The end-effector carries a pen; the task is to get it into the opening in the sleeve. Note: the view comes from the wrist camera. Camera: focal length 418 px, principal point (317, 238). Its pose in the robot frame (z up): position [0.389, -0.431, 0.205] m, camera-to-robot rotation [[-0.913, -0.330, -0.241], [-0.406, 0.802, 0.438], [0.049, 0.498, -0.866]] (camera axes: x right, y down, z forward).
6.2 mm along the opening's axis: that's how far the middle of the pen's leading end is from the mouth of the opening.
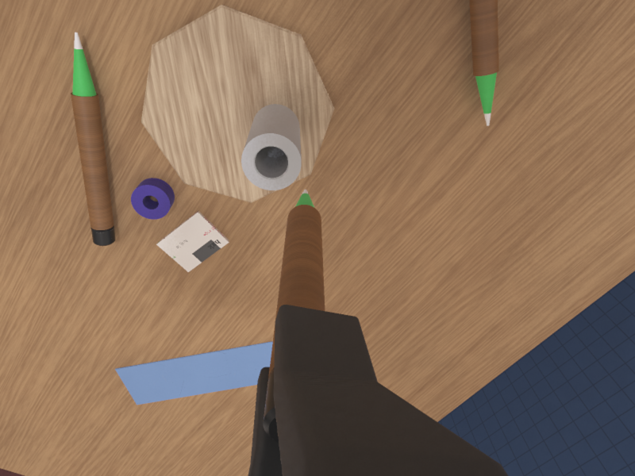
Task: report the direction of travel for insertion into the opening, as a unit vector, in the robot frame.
[0.00, 0.00, -1.00]

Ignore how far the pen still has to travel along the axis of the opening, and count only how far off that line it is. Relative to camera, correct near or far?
Near

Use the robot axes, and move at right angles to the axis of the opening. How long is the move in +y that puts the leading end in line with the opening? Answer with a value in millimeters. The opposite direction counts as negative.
-3.1

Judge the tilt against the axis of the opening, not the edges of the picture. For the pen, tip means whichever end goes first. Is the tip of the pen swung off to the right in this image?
Yes.

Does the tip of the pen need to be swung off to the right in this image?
No.

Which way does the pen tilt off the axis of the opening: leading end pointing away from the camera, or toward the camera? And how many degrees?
away, 1°

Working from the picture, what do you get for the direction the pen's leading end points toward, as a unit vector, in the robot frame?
[-0.04, 0.00, -1.00]
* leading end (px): (305, 190)
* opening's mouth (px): (271, 162)
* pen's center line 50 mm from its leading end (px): (302, 260)
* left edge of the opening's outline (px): (254, 162)
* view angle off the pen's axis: 22°
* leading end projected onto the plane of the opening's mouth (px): (305, 184)
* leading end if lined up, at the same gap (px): (270, 168)
